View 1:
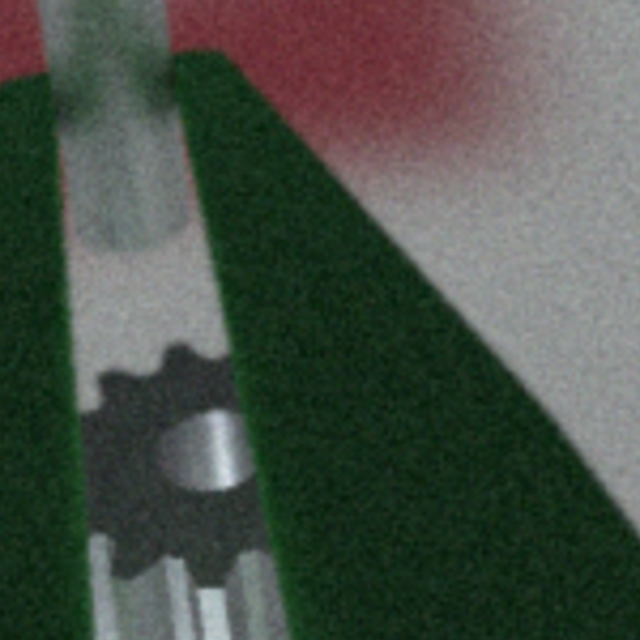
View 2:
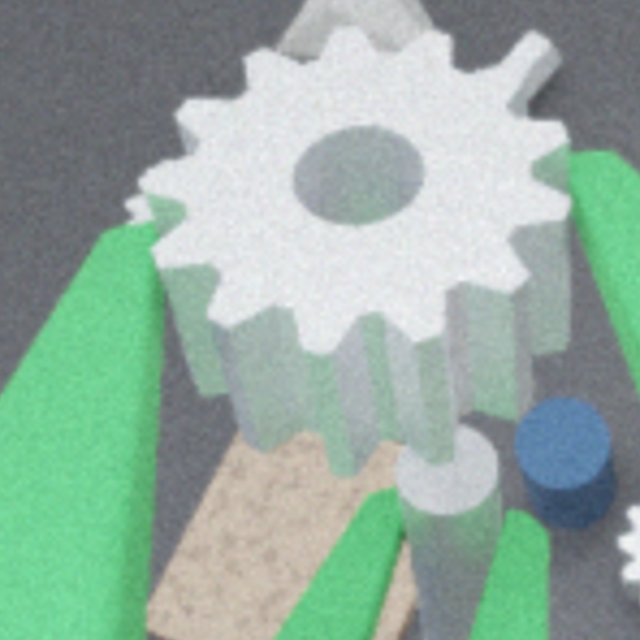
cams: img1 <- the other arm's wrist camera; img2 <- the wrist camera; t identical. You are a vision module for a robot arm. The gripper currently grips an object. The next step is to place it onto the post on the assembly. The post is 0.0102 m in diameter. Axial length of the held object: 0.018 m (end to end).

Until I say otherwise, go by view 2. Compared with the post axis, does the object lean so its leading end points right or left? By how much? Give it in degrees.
0 degrees

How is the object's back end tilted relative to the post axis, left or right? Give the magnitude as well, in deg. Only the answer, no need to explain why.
0 degrees

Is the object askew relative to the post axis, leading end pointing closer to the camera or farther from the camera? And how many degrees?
0 degrees

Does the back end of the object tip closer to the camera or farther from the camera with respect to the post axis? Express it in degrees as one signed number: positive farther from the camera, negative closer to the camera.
0

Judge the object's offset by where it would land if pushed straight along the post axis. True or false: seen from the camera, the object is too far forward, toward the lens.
False

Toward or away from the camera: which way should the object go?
Toward the camera
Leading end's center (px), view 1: (212, 449)
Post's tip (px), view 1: (132, 219)
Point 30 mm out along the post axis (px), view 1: (171, 488)
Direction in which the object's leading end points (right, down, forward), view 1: [-0.09, -0.91, -0.40]
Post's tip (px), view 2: (446, 468)
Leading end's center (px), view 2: (379, 306)
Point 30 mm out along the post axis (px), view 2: (424, 285)
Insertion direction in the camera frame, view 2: [0.02, 0.67, 0.74]
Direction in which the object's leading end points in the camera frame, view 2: [0.02, 0.67, 0.74]
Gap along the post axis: 26.0 mm
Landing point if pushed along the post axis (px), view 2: (404, 462)
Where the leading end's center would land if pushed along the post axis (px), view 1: (182, 213)

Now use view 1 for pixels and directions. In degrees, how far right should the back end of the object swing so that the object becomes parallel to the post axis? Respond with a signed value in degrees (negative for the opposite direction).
0
